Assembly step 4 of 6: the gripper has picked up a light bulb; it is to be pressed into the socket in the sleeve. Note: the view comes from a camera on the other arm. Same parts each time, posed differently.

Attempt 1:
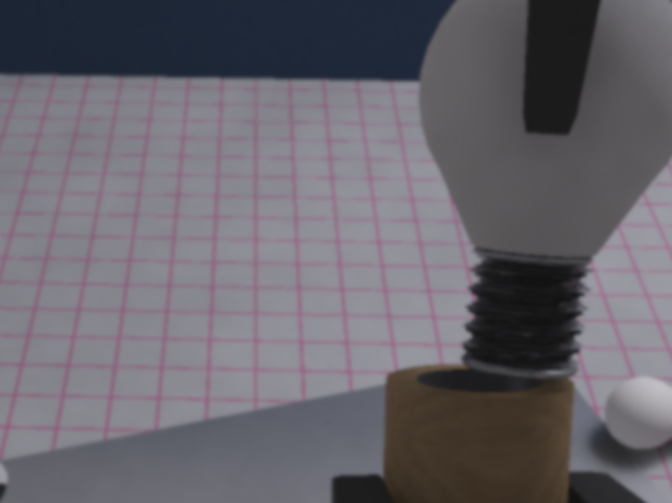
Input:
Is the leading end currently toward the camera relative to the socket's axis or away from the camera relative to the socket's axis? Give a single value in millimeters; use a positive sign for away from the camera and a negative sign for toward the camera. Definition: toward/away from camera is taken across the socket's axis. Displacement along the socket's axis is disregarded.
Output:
-0.4
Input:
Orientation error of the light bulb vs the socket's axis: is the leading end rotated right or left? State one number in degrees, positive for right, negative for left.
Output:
-4
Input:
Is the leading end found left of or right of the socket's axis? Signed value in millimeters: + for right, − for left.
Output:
4.5
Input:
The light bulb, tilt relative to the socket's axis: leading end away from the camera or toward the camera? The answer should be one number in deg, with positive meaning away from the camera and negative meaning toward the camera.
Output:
0
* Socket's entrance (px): (478, 379)
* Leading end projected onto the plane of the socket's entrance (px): (517, 382)
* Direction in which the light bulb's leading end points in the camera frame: [-0.06, 0.97, 0.25]

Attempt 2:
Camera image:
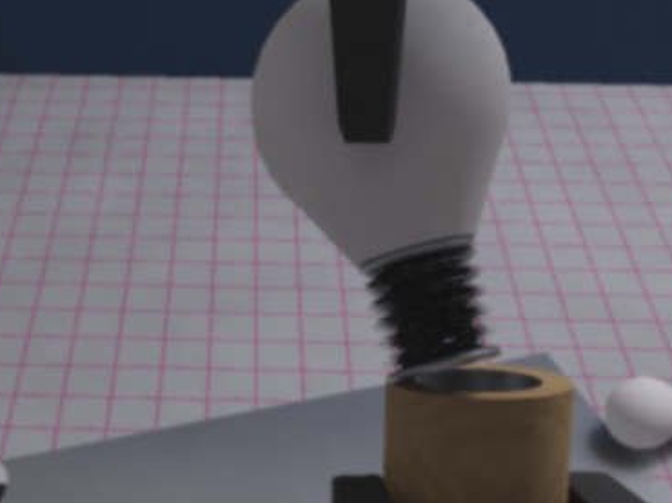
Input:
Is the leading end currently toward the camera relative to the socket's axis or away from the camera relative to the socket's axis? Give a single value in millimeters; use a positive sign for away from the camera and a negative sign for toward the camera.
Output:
-6.2
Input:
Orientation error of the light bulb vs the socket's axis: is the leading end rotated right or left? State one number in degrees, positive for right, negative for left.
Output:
16
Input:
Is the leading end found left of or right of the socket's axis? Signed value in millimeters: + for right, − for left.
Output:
-3.9
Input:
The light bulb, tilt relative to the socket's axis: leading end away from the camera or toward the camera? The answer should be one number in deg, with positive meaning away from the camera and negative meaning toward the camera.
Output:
-11
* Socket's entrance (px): (478, 379)
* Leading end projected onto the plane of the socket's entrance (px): (443, 388)
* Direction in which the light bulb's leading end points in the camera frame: [0.24, 0.97, -0.01]

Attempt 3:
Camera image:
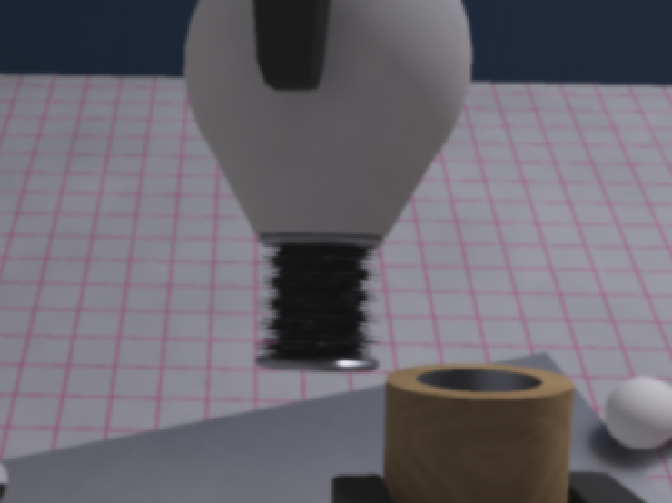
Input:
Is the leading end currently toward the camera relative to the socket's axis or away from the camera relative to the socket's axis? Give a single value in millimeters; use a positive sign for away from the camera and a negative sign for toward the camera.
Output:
-17.0
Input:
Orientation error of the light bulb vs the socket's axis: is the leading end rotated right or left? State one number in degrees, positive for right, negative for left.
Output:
-1
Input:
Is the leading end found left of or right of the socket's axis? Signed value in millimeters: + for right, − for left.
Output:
-18.1
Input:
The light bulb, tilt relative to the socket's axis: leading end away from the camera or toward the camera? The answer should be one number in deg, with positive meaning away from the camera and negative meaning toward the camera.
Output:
-6
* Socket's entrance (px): (478, 379)
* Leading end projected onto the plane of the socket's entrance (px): (315, 405)
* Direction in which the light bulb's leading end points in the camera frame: [-0.02, 0.99, 0.12]

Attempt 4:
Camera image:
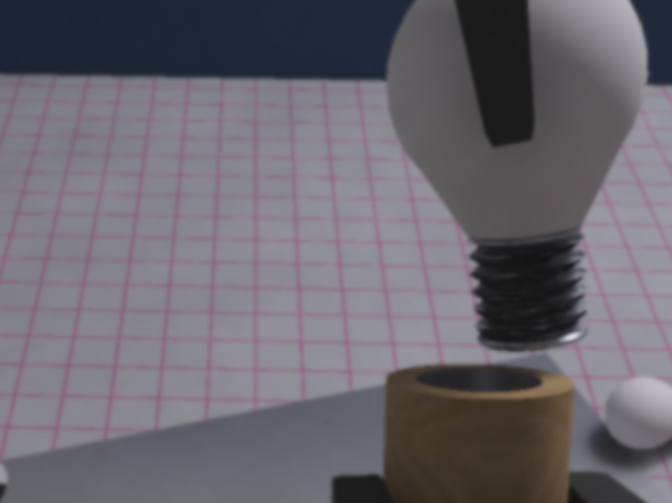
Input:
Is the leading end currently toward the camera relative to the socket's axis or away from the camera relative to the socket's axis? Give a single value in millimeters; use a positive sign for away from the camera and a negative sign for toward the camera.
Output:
10.1
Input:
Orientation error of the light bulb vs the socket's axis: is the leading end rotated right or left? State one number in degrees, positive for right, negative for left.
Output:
7
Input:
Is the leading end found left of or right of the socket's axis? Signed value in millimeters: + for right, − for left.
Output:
6.1
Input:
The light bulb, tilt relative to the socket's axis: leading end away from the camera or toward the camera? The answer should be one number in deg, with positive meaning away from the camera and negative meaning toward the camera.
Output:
6
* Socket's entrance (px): (478, 379)
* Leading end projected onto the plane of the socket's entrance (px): (530, 366)
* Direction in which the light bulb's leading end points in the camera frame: [0.15, 0.94, 0.29]

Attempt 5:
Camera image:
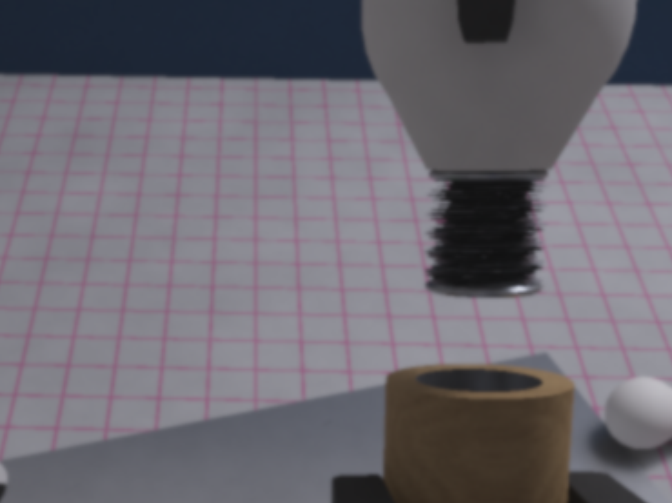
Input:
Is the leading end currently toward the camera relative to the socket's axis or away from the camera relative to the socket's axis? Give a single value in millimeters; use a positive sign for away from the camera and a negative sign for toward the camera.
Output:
0.0
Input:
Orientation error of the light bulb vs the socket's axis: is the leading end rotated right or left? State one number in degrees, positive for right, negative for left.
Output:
0
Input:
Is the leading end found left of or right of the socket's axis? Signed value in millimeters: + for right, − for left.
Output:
0.0
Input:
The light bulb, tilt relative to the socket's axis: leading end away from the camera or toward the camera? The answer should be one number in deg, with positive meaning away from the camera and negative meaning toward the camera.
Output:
0
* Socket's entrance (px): (478, 379)
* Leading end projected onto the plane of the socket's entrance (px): (478, 379)
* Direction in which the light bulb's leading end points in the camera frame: [0.01, 0.97, 0.23]
